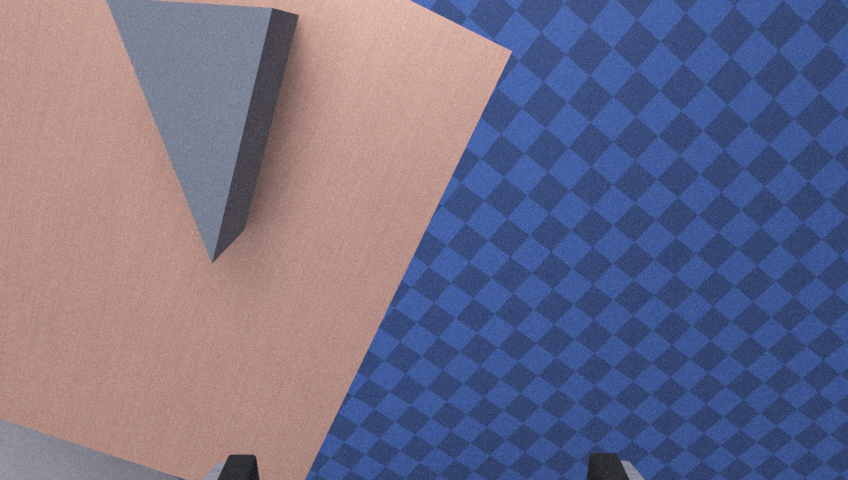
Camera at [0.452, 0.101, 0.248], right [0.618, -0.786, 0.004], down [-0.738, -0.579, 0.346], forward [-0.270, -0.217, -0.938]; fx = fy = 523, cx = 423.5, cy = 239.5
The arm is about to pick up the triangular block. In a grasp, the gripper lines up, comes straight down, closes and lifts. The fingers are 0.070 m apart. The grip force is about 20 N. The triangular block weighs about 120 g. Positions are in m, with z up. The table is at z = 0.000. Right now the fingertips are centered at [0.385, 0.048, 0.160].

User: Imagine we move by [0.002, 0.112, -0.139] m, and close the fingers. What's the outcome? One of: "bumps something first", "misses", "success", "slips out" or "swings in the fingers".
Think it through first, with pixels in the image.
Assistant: Open fingertips: [127, 84] and [295, 83]
Their height above the table: 0.022 m
Way in: clear.
The fingers overlap it by 0.022 m from their tips.
Width at the pads: 0.044 m
Once gripped, the pads press on it about 15° from head-on.
Weight: about 120 g
Center of mass: [218, 94], 0.004 m horizontally from the middle of where it's gripped
The pads can hold that.
Answer: success

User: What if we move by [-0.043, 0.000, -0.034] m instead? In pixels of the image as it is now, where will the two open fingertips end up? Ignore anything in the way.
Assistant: [216, 473] and [451, 471]

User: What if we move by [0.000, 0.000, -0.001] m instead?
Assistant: [260, 469] and [585, 467]
